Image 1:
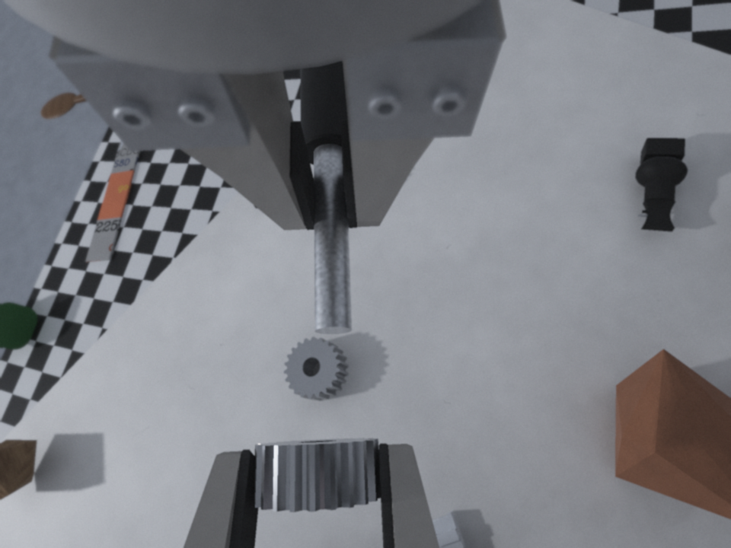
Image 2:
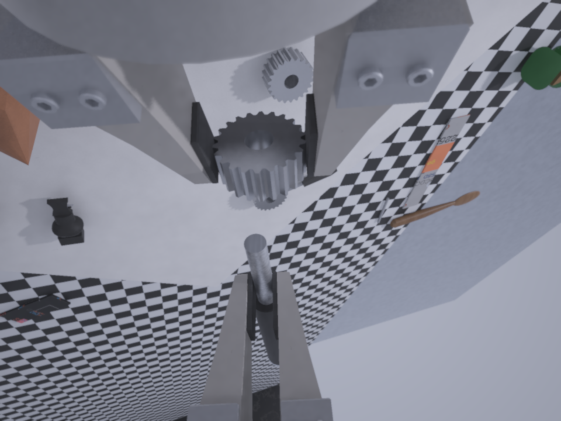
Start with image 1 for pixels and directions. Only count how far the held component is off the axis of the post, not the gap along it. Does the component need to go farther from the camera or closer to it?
Closer to the camera, by 15.8 mm.
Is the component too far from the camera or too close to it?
Too far from the camera, by 15.8 mm.
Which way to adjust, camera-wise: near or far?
Near.
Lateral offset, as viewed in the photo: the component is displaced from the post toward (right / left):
Left
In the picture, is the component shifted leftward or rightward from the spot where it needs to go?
It's shifted leftward.
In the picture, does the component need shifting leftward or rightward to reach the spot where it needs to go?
It needs shifting rightward.
